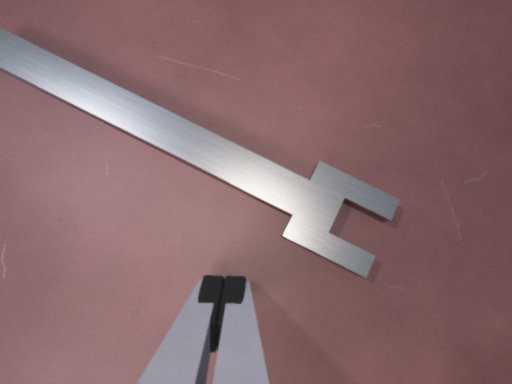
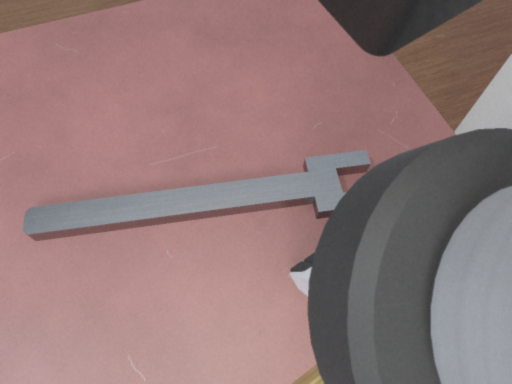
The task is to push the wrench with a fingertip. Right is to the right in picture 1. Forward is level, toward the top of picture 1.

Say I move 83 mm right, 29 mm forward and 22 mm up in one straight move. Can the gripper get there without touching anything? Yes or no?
Yes
